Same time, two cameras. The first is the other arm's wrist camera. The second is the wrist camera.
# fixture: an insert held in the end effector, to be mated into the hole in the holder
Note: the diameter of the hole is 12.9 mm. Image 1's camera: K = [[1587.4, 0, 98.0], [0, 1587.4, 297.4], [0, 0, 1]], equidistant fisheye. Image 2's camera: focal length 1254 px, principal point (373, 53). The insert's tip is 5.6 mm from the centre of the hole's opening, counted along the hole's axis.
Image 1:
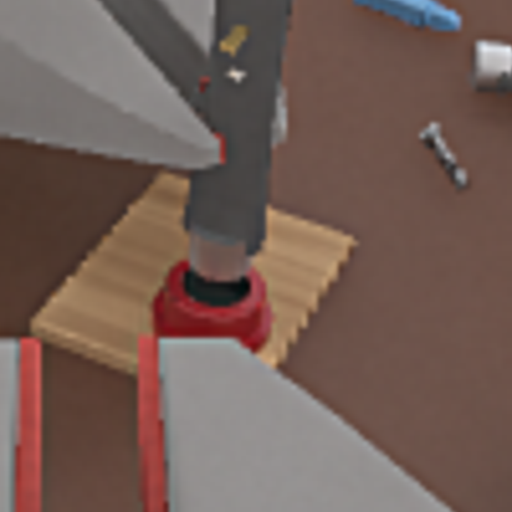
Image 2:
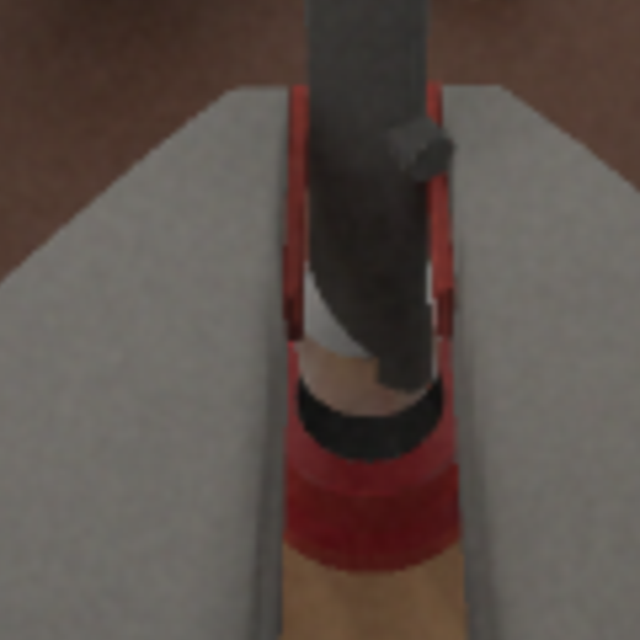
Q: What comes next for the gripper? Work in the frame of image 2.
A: It's lined up and straight, so guide it straight in.
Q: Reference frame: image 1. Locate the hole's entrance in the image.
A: (216, 284)
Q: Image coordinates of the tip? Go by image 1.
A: (219, 261)
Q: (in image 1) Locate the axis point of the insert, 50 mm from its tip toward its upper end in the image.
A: (249, 29)
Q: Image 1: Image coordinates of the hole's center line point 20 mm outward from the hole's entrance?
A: (227, 199)
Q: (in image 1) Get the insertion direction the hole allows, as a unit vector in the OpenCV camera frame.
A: [-0.06, 0.77, 0.64]
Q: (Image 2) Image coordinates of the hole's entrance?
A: (369, 394)
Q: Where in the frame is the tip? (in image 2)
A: (369, 357)
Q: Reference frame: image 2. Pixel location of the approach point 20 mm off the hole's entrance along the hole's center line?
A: (367, 250)
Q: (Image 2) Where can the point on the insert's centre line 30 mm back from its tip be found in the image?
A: (365, 108)
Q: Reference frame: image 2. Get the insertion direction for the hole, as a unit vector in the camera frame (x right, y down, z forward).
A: [0.01, 0.75, 0.66]
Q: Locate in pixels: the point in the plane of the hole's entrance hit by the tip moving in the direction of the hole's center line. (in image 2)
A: (369, 394)
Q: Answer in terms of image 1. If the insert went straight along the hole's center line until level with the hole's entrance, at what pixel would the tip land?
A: (216, 284)
